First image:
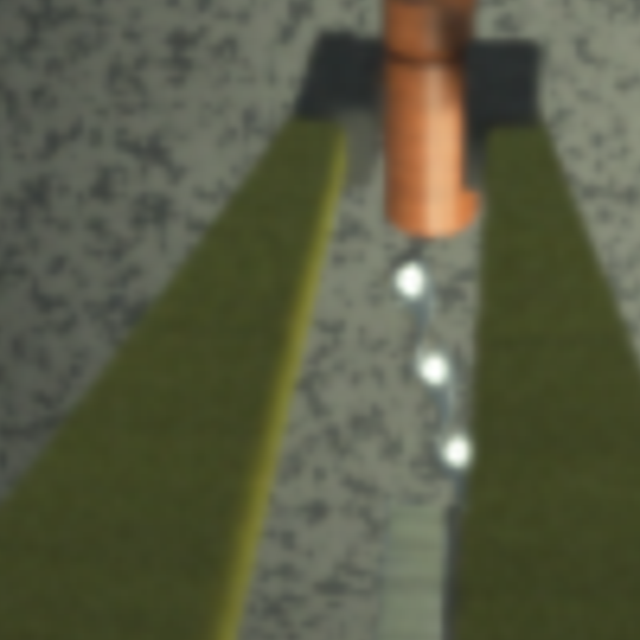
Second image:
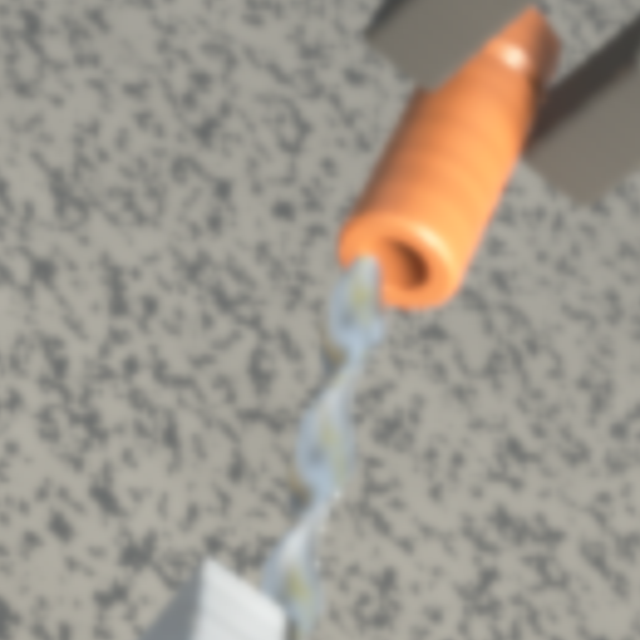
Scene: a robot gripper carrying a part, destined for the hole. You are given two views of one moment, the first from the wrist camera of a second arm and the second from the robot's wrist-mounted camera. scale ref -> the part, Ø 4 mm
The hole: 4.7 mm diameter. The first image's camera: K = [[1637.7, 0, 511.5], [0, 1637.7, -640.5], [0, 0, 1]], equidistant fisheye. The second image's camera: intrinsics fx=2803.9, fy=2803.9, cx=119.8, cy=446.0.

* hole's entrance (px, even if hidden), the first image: (429, 216)
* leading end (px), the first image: (405, 262)
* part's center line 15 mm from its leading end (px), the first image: (438, 391)
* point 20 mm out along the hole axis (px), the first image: (430, 392)
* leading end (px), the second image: (368, 272)
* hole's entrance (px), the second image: (394, 265)
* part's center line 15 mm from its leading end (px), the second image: (320, 470)
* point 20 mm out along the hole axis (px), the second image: (282, 492)
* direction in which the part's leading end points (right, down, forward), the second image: [0.24, -0.82, 0.52]
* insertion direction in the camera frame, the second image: [0.39, -0.72, 0.57]
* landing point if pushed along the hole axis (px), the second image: (388, 231)
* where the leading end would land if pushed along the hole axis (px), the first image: (405, 227)
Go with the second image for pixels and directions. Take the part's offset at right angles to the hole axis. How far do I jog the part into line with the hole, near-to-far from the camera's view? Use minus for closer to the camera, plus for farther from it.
+2.7 mm
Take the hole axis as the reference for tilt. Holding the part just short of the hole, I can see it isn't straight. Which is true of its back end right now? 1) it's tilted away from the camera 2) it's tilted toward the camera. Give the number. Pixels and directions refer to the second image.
1
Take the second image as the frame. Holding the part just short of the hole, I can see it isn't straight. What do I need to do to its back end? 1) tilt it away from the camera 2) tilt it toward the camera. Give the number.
2
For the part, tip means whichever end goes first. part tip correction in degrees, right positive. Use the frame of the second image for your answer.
10
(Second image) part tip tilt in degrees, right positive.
-10
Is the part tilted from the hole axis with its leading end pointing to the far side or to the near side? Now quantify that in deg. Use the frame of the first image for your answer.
0 deg
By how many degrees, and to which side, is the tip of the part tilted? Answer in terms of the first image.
11° to the left
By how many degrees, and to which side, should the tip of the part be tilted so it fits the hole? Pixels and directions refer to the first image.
11° to the right
